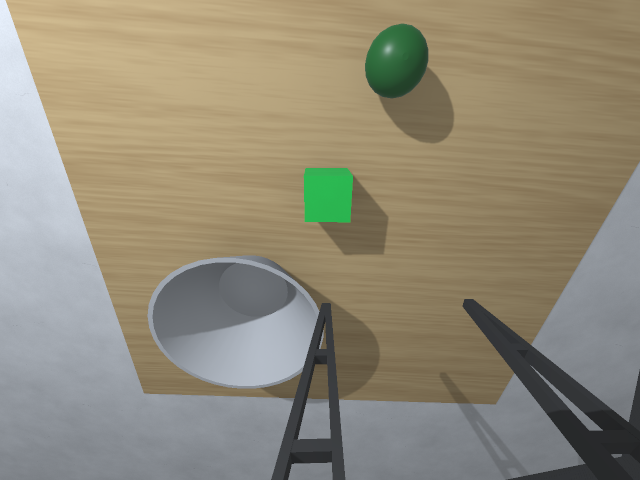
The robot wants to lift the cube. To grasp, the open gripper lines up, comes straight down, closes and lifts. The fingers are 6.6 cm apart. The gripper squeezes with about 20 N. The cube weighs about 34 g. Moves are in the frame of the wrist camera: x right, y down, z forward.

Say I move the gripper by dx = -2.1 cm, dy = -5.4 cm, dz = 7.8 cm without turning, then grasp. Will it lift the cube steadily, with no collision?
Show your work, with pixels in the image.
Open fingertips: [300, 213] and [382, 211]
Their height above the table: 1.2 cm
Way in: clear.
The fingers overlap it by 2.2 cm from their tips.
They meet a corner or a slope.
That's too steep for friction to hold.
Answer: No.
